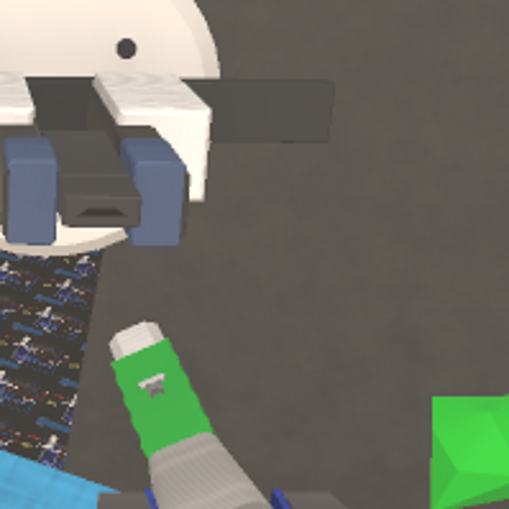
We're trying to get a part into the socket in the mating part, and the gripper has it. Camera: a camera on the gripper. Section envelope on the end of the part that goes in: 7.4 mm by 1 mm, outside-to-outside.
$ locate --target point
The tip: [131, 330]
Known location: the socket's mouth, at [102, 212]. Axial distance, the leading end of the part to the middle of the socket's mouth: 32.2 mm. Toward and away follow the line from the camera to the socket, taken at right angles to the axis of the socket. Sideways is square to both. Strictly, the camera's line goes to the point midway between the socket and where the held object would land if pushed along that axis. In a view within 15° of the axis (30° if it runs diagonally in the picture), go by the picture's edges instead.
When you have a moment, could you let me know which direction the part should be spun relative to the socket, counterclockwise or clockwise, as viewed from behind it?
Clockwise
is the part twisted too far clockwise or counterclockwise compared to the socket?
counterclockwise
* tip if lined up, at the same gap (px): [133, 285]
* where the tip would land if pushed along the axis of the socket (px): [100, 250]
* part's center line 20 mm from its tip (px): [163, 405]
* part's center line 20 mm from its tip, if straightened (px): [157, 398]
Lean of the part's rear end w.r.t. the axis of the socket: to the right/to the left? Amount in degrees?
1 deg right
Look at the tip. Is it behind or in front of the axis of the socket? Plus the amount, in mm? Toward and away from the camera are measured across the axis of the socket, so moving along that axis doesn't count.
6.3 mm behind
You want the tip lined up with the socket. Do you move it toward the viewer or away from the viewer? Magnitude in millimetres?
6.3 mm toward
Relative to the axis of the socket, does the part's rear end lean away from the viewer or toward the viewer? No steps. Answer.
away
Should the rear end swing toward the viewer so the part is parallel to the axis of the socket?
yes
